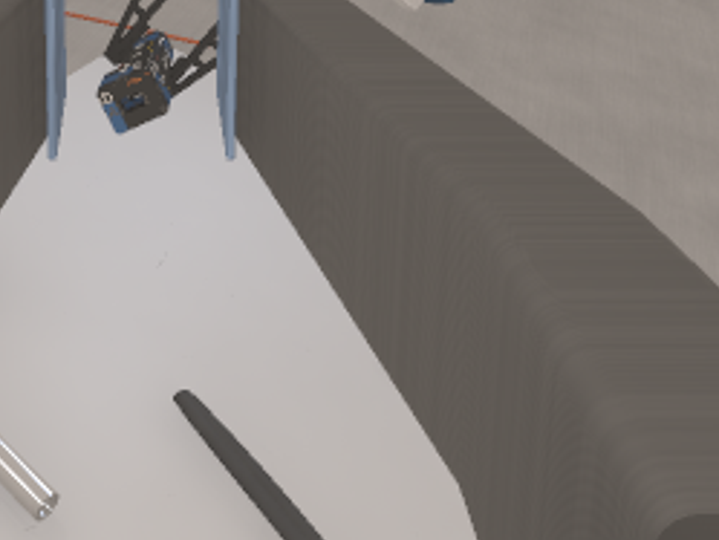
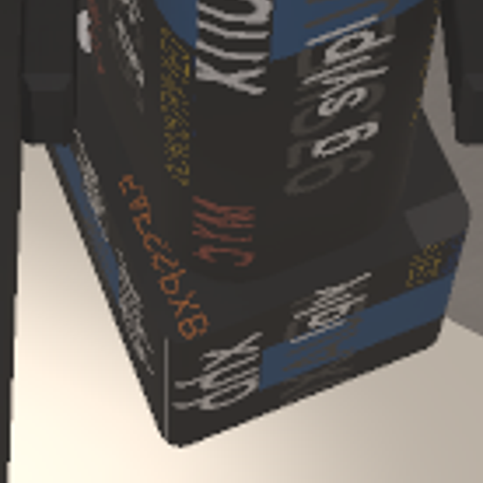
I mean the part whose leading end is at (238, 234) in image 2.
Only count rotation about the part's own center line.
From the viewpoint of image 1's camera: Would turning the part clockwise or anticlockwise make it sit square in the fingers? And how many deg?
21.7° anticlockwise
